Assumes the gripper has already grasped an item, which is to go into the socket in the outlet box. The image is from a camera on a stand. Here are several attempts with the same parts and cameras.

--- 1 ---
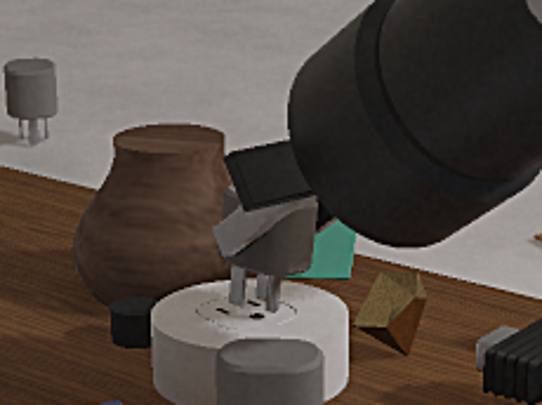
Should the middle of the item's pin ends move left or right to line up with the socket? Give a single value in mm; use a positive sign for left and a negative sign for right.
4.4
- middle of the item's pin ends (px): (259, 306)
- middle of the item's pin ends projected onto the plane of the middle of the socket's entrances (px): (259, 315)
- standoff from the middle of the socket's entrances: 3.4 mm

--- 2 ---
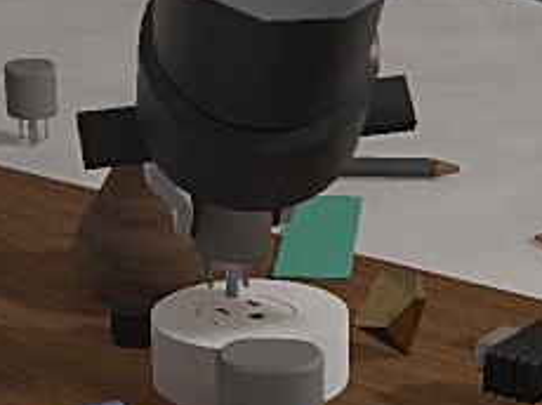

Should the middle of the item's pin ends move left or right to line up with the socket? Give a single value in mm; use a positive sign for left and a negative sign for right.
-6.0
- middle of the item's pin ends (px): (229, 290)
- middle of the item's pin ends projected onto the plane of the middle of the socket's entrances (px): (229, 301)
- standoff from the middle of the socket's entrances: 4.2 mm

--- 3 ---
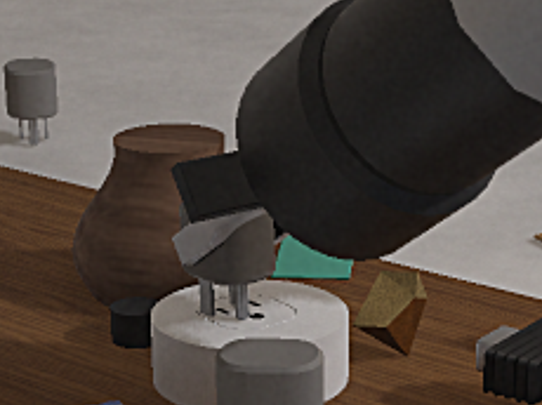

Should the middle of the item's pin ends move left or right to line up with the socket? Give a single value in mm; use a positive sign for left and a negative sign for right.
-5.2
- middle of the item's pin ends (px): (231, 314)
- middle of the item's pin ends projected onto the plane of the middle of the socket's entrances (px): (231, 315)
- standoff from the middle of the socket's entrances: 0.5 mm

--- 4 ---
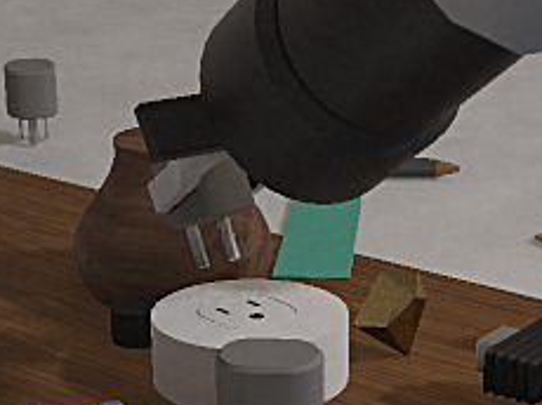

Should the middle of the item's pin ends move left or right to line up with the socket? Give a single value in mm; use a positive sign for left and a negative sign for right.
-6.7
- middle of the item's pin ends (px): (226, 261)
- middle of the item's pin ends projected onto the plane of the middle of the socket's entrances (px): (227, 310)
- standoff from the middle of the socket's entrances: 18.0 mm

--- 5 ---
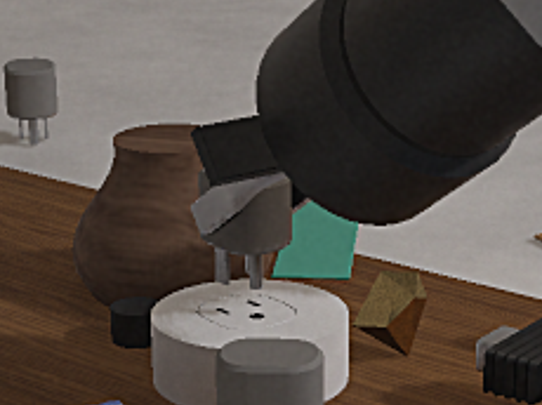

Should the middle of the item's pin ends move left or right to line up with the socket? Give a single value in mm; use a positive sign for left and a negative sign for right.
0.0
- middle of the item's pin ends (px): (246, 283)
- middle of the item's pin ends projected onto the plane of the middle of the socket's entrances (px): (246, 311)
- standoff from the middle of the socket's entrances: 10.2 mm

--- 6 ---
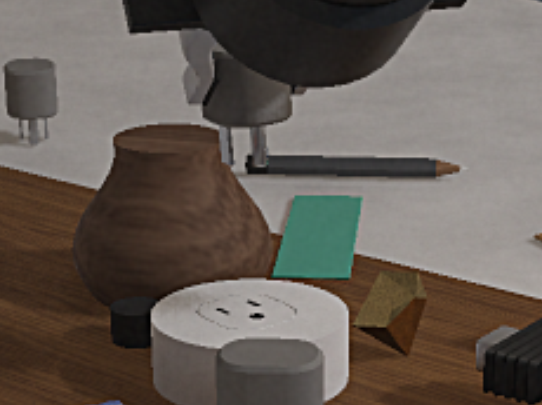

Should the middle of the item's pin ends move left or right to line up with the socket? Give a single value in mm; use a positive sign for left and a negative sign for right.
2.5
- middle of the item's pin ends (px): (251, 163)
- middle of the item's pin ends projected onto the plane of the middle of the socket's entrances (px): (254, 311)
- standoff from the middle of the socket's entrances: 53.0 mm

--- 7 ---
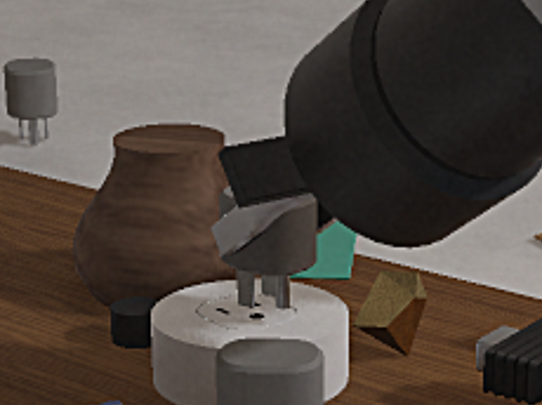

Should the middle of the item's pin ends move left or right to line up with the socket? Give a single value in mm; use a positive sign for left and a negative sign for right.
7.9
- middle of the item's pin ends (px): (269, 304)
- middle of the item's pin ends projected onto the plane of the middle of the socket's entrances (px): (270, 320)
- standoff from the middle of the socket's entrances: 5.9 mm

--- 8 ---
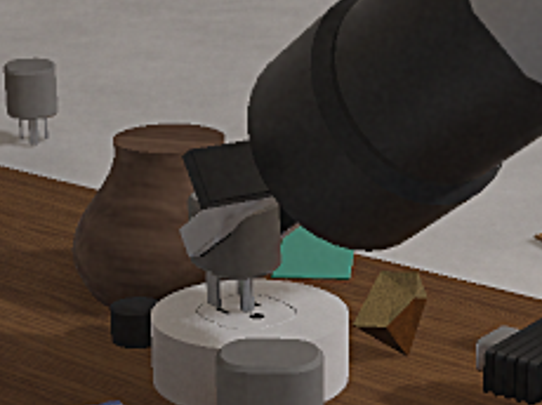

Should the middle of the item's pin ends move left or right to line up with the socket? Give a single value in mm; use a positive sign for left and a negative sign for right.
-3.1
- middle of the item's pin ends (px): (237, 305)
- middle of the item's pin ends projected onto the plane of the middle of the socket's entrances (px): (237, 306)
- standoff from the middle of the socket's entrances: 0.4 mm
